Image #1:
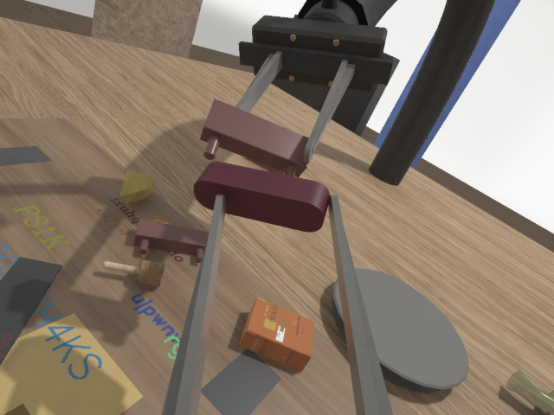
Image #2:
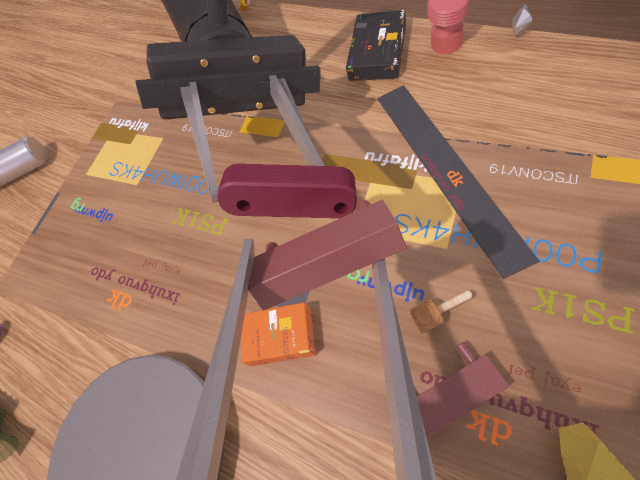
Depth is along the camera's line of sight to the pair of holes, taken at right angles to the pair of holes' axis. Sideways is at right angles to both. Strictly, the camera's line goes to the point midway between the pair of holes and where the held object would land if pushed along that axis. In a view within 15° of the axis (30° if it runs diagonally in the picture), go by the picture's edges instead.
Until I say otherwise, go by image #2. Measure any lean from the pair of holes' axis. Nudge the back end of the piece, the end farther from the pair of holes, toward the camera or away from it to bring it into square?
Away from it

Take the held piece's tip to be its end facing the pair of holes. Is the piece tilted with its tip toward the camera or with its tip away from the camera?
It's tilted 14° with its tip away from the camera.

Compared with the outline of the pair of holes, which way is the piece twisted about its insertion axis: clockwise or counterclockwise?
It's twisted counterclockwise.

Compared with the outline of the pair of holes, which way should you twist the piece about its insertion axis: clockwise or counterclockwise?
Twist it clockwise.

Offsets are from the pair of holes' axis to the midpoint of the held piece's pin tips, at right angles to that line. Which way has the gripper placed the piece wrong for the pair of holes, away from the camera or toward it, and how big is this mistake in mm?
Away from the camera, 1 mm.

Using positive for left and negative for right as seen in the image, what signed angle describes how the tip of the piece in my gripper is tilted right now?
6°

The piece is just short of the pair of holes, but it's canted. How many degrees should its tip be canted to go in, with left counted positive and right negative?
-6°

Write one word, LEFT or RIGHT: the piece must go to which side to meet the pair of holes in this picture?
LEFT

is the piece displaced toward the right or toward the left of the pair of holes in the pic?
toward the right

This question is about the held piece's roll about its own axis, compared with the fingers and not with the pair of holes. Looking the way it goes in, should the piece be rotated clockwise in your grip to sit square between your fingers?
Yes
